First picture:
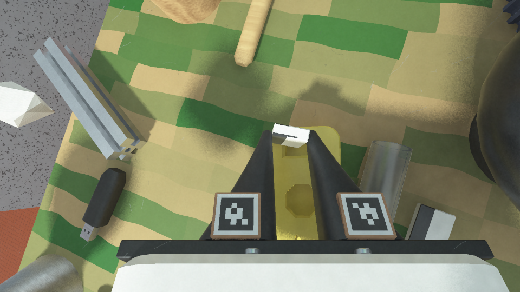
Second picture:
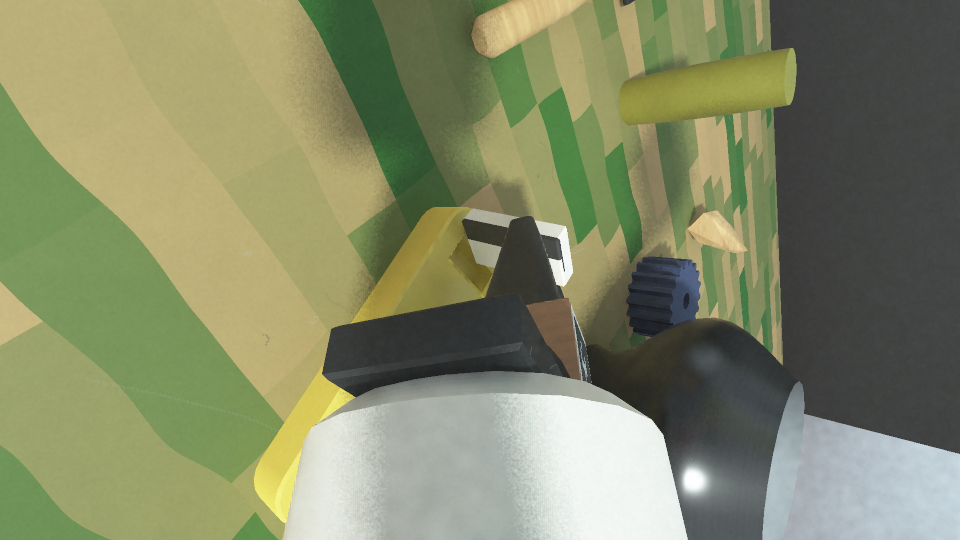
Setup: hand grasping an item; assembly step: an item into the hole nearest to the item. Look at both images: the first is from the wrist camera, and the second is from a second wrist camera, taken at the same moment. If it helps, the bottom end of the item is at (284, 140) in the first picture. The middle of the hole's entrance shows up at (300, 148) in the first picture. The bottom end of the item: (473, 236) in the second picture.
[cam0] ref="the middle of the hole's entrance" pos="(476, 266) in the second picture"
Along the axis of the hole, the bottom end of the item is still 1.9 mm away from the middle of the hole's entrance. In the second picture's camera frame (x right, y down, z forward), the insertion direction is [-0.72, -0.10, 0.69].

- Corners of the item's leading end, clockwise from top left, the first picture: (272, 134), (298, 139), (297, 147), (270, 141)
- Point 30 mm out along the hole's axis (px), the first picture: (297, 142)
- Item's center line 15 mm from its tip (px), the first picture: (287, 136)
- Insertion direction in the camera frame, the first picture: [0.22, 0.11, 0.97]
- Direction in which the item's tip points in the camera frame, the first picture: [0.00, 0.11, 0.99]
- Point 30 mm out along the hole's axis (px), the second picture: (560, 277)
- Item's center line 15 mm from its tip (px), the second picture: (517, 246)
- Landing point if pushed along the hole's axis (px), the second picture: (468, 235)
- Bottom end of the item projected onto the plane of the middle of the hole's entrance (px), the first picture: (285, 140)
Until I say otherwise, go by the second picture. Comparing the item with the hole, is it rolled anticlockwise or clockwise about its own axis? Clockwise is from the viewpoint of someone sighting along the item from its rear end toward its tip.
Clockwise
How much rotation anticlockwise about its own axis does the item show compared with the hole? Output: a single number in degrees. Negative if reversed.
-11
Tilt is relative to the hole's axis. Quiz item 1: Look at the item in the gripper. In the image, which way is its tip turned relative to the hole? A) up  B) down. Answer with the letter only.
A
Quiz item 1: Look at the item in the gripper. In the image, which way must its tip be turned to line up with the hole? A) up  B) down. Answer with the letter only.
B
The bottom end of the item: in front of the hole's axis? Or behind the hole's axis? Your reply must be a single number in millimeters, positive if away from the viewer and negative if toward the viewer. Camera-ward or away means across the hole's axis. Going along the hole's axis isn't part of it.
-4.8
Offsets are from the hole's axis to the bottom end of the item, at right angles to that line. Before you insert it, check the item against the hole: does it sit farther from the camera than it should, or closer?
Closer
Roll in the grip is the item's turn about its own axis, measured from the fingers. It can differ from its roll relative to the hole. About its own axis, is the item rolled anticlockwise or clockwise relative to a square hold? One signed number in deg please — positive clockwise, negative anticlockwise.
11
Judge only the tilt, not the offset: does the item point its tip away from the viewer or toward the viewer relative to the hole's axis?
Toward
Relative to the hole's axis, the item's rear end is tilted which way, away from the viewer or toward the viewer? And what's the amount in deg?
Away, 11 degrees
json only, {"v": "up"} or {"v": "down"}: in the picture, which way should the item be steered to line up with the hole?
{"v": "down"}
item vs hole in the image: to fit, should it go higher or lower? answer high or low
low
